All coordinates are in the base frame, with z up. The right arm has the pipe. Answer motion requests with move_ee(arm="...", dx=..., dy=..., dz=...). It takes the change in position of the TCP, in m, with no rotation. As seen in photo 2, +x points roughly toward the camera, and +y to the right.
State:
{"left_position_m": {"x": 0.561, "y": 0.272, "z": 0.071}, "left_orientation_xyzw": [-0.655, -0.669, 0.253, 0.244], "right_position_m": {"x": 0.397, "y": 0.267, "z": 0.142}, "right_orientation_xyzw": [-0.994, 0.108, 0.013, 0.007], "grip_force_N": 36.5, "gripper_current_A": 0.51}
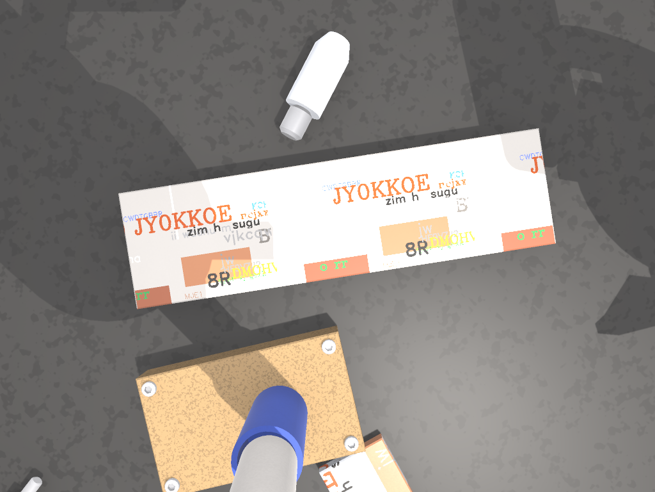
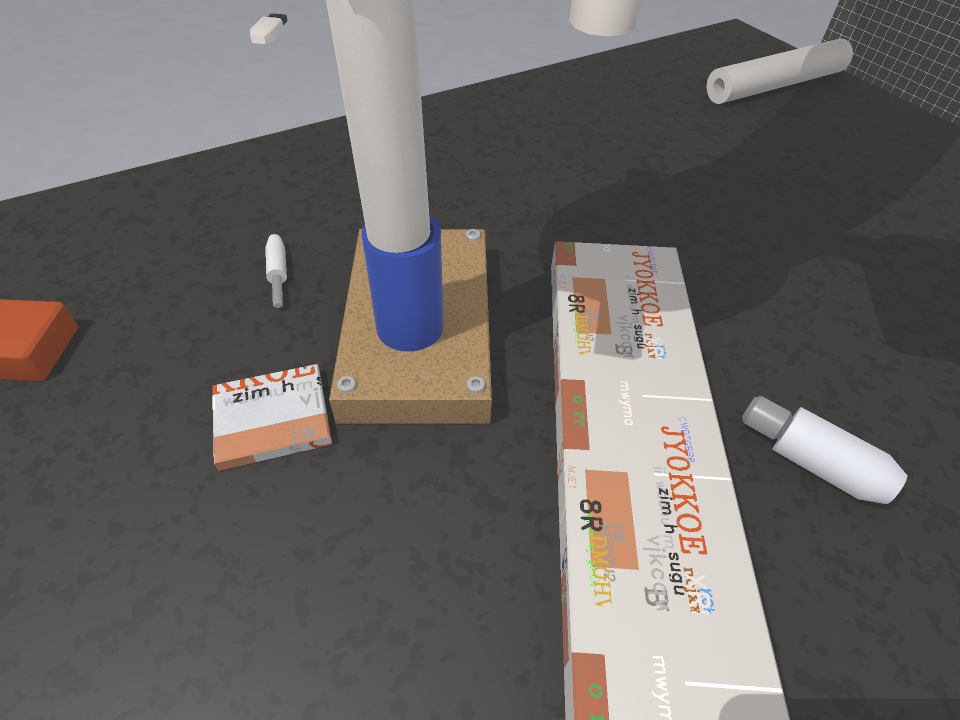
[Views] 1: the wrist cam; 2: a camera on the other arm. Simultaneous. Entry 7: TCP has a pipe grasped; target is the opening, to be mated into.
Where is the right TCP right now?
{"x": 0.397, "y": 0.267, "z": 0.142}
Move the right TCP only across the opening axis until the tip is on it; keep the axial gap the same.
move_ee(arm="right", dx=0.000, dy=0.001, dz=0.000)
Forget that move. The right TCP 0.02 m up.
move_ee(arm="right", dx=0.000, dy=0.000, dz=0.020)
